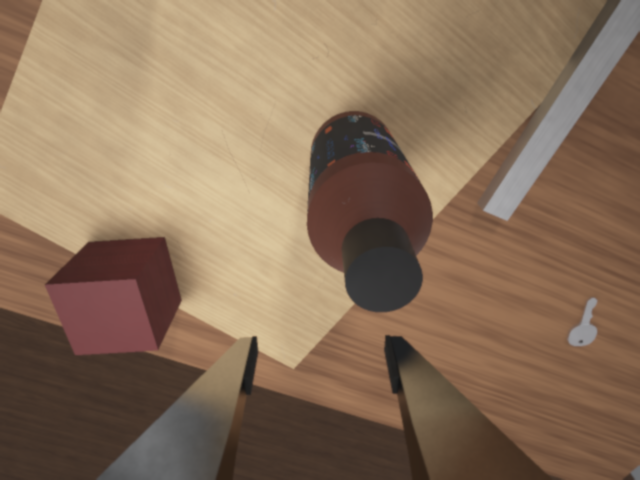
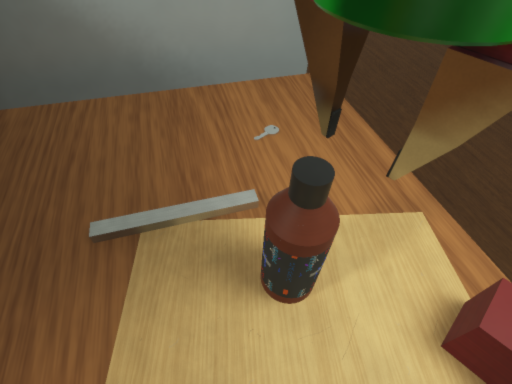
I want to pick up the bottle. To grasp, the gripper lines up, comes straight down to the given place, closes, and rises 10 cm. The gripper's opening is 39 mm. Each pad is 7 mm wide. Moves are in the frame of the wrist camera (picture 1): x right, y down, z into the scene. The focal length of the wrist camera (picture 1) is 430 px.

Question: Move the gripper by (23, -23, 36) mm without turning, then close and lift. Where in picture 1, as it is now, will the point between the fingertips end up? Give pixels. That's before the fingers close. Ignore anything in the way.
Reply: (379, 262)

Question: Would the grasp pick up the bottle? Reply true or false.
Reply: true
